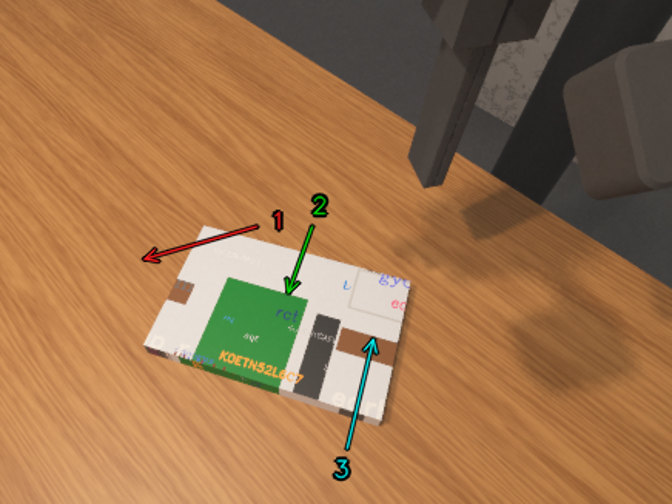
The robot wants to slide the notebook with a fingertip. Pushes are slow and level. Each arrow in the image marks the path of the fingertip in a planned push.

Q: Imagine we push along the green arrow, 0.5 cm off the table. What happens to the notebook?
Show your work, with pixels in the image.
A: The push goes from (312, 226) to (288, 292).
In the image, it goes mostly down.
The center of mass is at (282, 316).
The push's line passes through the center of mass.
Pushing down, through the center of mass, slides it with almost no turn.
Answer: It slides along with almost no turn.
